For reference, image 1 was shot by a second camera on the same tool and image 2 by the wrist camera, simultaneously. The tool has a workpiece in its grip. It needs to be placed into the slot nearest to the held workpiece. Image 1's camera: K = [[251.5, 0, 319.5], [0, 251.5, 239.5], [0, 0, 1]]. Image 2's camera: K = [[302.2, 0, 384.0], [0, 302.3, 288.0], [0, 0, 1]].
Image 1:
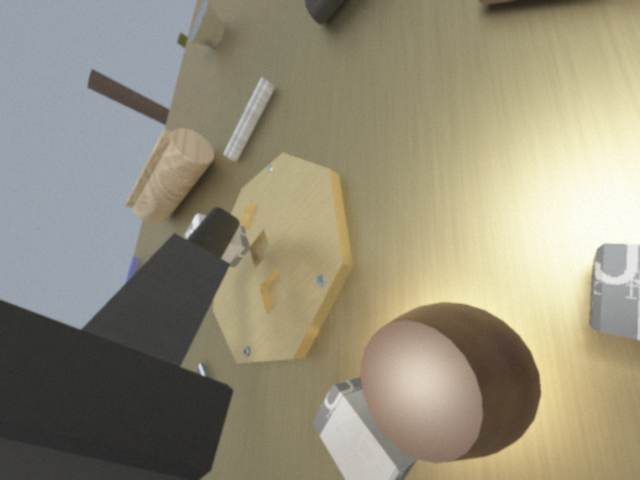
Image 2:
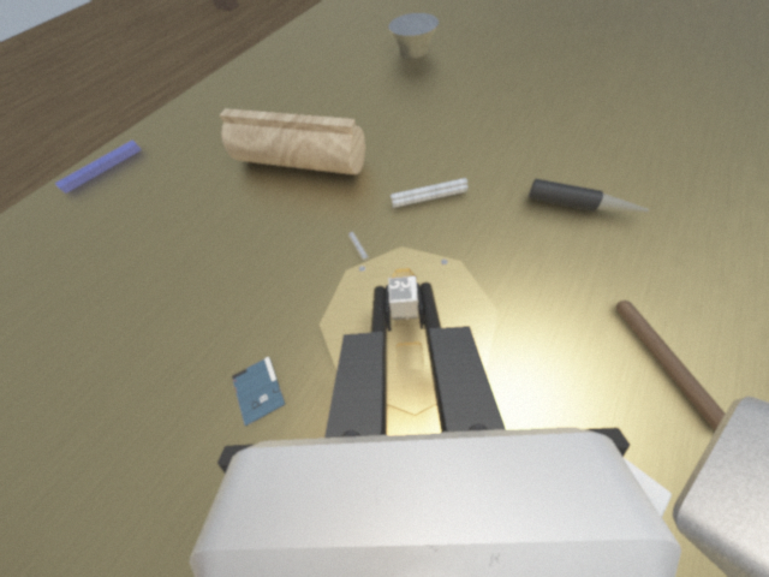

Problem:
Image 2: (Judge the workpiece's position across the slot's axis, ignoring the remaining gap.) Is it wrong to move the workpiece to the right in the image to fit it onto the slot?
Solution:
No
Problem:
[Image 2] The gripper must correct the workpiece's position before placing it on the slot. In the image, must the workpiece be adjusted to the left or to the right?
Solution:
To the right
